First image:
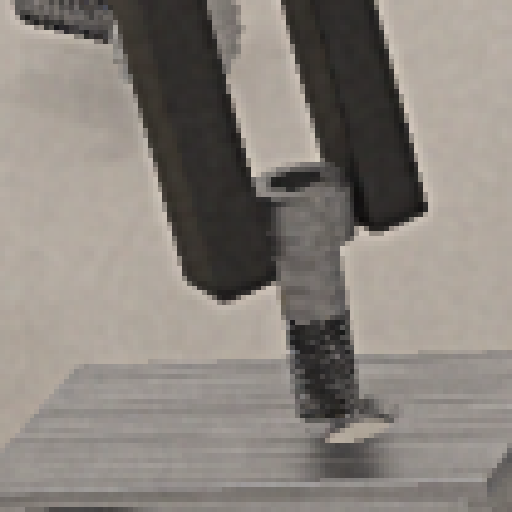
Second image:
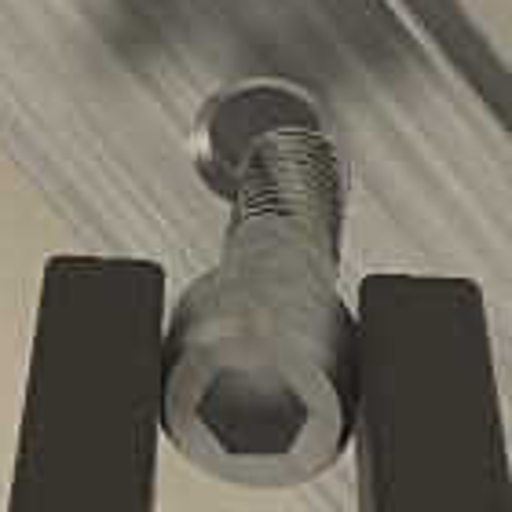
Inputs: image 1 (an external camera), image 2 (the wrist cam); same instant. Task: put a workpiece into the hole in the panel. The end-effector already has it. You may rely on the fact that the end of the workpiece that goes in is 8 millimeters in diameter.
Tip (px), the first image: (330, 410)
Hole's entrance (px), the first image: (355, 420)
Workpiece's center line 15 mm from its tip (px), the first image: (311, 289)
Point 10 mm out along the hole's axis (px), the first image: (334, 342)
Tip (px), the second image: (296, 171)
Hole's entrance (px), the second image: (264, 144)
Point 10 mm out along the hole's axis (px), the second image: (264, 218)
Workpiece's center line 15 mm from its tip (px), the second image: (274, 289)
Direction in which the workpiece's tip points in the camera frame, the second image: [0.21, -0.32, 0.92]
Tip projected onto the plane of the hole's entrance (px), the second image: (295, 157)
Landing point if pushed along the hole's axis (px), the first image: (334, 426)

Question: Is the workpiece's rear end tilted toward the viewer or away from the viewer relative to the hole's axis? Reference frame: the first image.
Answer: Away

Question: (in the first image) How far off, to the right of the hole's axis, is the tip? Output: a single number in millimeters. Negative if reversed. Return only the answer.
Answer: -2.5

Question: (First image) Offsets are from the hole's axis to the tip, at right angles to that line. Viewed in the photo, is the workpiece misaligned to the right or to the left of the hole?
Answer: Left

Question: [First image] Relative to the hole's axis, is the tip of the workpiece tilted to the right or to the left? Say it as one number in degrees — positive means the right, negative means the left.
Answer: -6

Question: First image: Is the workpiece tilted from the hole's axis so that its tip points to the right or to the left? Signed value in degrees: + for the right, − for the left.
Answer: -6
